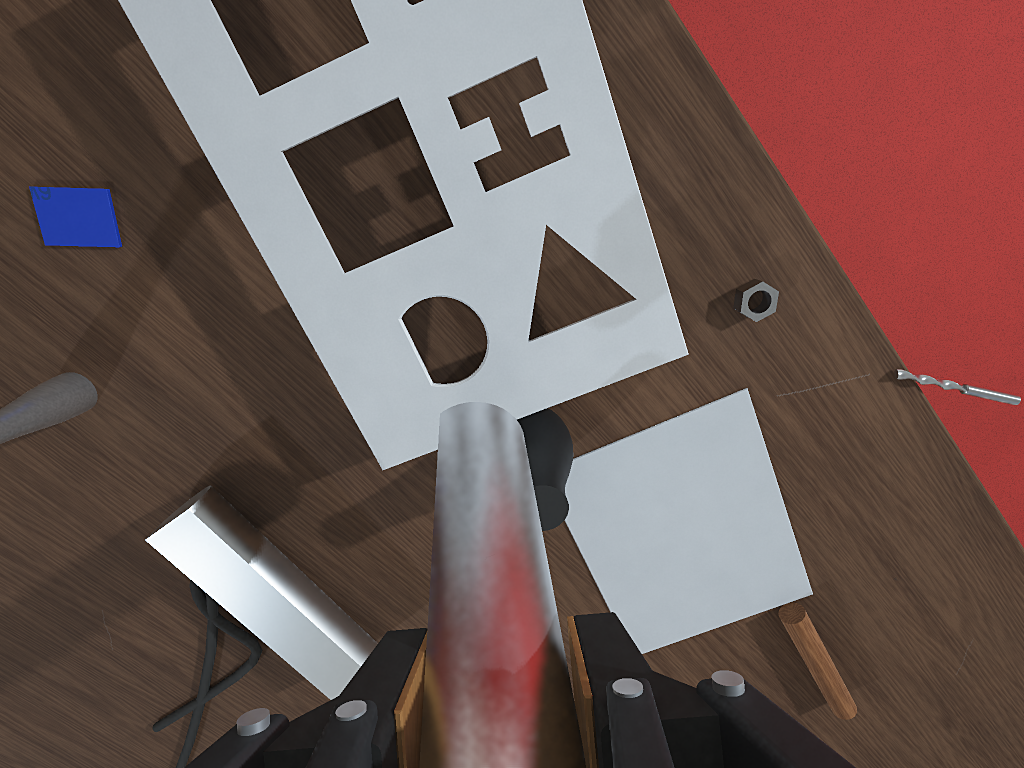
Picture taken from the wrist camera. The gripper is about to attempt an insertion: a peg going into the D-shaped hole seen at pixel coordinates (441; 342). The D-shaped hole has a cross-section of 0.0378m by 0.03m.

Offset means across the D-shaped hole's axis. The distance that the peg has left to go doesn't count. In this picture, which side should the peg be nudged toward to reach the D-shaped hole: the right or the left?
It should be nudged toward the left.
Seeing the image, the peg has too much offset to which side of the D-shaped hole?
The right
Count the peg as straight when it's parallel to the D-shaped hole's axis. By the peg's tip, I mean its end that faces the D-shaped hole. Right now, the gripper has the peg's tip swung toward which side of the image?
Left
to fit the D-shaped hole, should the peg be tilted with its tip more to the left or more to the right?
right
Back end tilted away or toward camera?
away
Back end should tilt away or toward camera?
toward
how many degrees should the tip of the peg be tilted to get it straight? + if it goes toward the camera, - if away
-8°
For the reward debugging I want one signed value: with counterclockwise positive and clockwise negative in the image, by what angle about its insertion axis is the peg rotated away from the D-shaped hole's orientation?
-17°
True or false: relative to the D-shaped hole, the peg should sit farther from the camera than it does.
False
